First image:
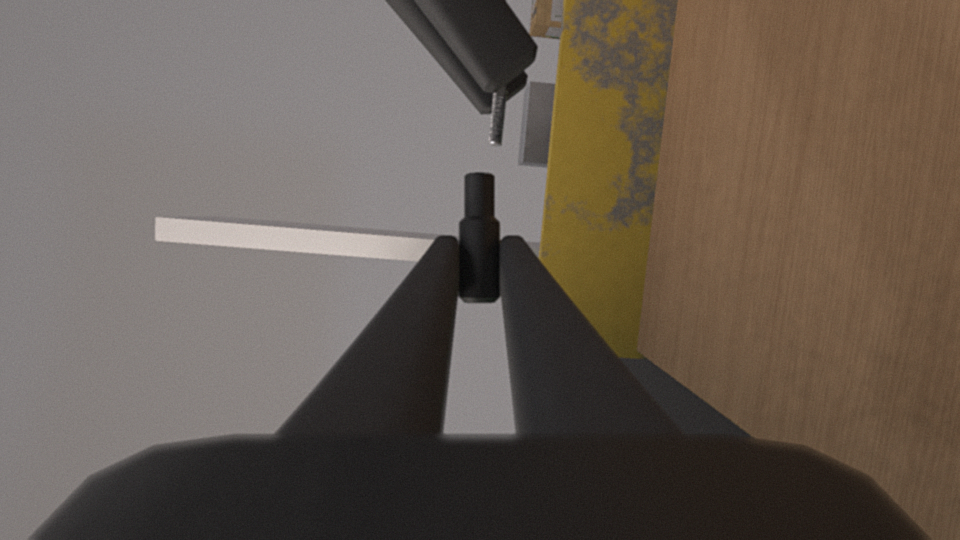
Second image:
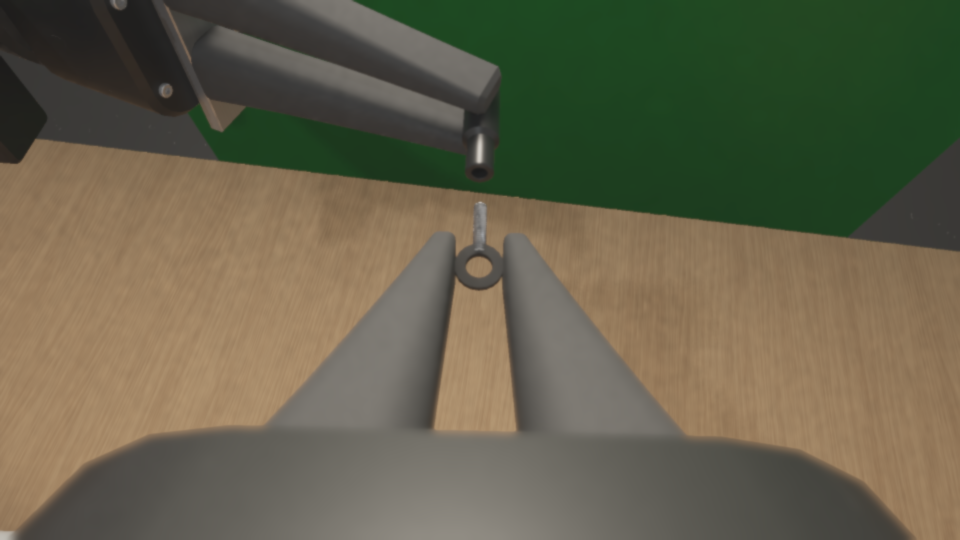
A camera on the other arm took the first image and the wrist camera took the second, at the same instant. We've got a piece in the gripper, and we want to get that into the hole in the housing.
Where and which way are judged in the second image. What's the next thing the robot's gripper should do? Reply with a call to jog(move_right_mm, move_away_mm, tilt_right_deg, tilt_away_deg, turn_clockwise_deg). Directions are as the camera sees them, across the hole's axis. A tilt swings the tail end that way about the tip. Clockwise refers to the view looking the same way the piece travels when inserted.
jog(-0.7, -4.4, -1, -6, 0)

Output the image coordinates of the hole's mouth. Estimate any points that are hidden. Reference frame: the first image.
x=479, y=174

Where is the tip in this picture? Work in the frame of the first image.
x=495, y=144

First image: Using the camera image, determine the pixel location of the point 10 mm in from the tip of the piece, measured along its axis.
x=498, y=109

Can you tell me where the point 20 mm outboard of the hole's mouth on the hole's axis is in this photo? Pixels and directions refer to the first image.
x=479, y=103

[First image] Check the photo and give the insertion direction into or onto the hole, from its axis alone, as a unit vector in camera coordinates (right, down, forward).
[0.00, 1.00, -0.01]

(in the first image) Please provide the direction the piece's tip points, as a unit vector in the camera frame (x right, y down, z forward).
[-0.11, 0.99, -0.02]

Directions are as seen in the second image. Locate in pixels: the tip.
x=480, y=205

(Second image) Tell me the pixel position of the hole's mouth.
x=479, y=173

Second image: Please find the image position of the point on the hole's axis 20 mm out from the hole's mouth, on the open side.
x=477, y=228

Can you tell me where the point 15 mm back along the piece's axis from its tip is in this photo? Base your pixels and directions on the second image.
x=479, y=251

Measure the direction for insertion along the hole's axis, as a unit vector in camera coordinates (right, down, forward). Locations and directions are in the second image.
[0.03, -0.85, 0.53]

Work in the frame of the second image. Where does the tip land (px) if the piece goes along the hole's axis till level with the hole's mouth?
x=481, y=183

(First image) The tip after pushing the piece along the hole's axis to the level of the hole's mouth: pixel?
x=495, y=175

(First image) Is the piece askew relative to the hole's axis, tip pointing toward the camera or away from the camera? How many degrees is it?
1 deg toward
